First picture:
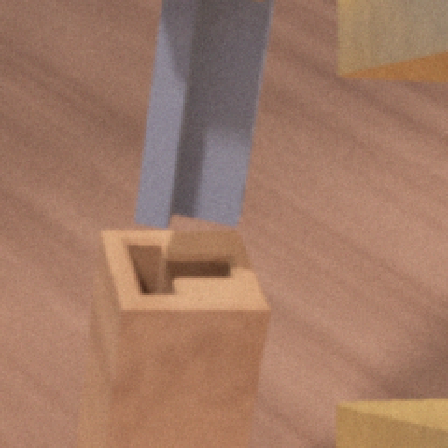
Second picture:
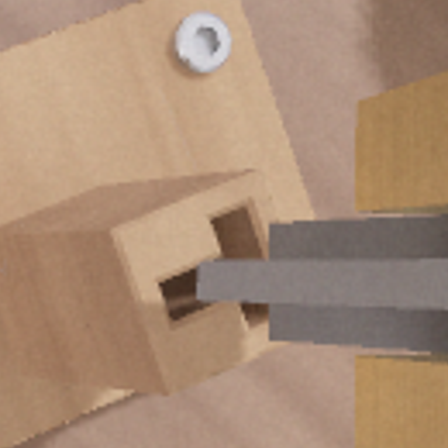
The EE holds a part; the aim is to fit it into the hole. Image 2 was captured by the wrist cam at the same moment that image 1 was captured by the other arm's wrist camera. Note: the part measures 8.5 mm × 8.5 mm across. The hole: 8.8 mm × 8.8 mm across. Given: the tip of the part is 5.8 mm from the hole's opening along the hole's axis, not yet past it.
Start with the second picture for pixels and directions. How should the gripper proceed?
Turn the part 22° counterclockwise, as seen from its back end. Then push it straight in.

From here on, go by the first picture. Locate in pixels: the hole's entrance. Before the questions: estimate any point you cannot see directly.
(183, 265)

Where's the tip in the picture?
(191, 210)

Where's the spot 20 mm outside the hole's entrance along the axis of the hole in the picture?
(211, 63)

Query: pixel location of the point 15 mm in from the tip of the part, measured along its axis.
(213, 54)

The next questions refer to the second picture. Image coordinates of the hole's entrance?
(218, 281)

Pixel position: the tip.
(251, 281)

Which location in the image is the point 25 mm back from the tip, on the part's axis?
(430, 283)

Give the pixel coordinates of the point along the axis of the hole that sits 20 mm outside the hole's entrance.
(346, 282)

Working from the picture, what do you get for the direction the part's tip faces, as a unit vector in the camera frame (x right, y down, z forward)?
[-0.36, 0.02, 0.93]

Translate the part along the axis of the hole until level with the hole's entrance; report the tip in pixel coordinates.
(217, 280)

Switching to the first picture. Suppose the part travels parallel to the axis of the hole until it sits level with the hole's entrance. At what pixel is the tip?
(184, 266)

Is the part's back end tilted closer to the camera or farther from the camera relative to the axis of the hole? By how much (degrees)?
0°
